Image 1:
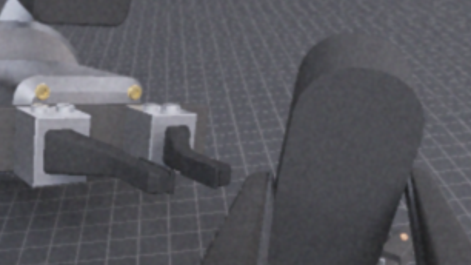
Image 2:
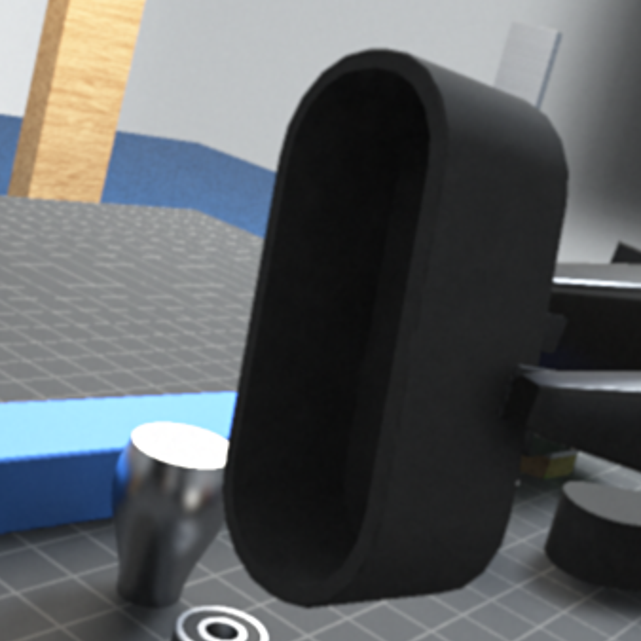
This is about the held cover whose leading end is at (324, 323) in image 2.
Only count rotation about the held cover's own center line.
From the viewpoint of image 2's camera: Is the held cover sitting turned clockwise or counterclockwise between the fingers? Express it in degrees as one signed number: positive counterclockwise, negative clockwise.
+14.3
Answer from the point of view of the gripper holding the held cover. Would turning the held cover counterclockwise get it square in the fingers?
yes
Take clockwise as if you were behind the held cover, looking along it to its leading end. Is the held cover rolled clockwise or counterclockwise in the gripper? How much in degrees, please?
clockwise, 14.3°
